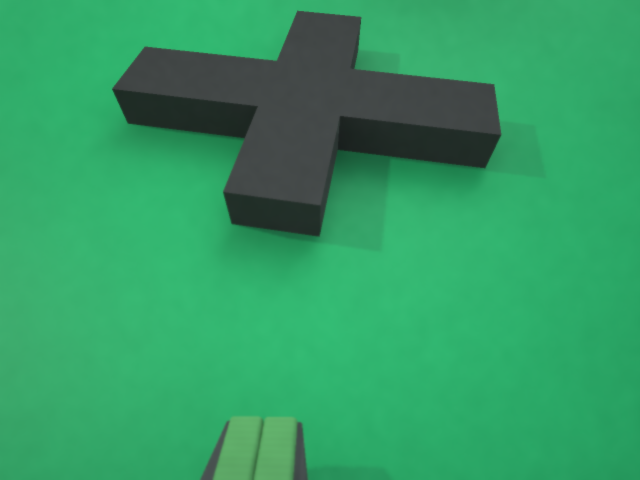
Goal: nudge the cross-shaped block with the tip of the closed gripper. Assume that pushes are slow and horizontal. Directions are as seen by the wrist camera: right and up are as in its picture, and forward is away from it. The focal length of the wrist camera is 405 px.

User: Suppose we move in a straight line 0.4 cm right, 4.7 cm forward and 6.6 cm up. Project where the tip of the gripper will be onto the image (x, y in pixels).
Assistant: (297, 166)

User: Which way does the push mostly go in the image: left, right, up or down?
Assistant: up

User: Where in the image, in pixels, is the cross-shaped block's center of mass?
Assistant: (306, 104)

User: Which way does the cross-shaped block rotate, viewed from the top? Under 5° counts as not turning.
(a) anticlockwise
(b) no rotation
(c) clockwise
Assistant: b
